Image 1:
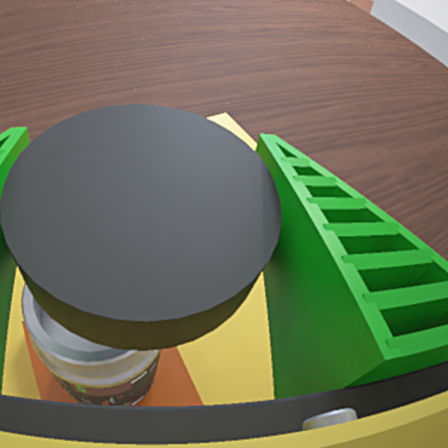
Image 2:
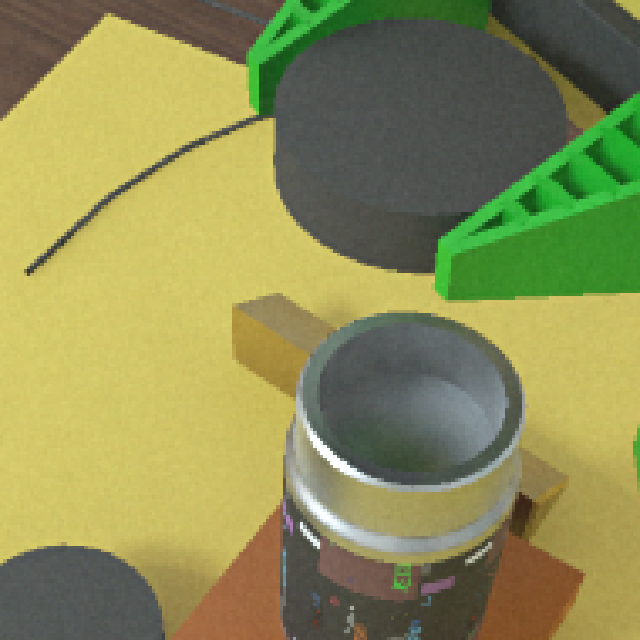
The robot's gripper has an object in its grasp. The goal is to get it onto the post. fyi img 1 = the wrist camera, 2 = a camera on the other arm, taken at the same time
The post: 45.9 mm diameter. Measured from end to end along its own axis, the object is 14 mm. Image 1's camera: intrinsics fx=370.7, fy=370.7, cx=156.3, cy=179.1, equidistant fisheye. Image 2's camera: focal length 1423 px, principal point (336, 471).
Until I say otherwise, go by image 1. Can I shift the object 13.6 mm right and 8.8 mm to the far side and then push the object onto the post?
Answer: No. That move goes the wrong way. Move the object 13.6 mm left and 8.8 mm to the far side. Then push it straight on.

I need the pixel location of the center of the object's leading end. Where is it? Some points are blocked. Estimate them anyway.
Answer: (139, 232)

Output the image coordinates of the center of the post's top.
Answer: (91, 295)

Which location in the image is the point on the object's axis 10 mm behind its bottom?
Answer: (141, 200)

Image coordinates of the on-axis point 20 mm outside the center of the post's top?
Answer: (84, 262)

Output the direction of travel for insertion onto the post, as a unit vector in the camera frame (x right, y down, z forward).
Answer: [-0.06, 0.69, 0.72]

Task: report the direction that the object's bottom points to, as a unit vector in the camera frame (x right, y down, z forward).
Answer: [-0.06, 0.69, 0.72]

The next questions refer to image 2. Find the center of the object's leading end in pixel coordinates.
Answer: (414, 172)

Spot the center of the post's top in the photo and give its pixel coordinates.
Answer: (412, 394)

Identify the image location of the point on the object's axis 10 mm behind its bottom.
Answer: (419, 128)

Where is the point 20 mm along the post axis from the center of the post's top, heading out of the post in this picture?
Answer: (422, 328)

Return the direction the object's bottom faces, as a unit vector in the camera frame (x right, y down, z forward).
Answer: [-0.05, 0.58, 0.81]

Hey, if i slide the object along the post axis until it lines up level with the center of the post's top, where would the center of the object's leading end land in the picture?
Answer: (394, 333)

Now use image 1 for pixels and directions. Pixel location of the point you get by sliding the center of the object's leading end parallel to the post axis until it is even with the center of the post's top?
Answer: (137, 316)
